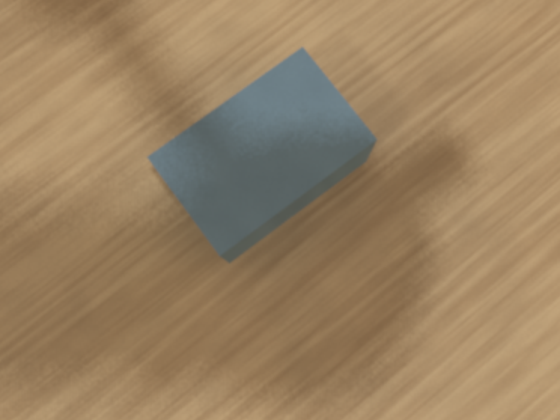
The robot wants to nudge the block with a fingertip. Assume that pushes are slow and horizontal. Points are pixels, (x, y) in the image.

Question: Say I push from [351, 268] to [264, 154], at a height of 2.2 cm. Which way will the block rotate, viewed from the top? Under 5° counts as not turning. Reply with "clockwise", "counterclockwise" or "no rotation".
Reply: no rotation

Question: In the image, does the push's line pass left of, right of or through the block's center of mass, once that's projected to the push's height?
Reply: Through it
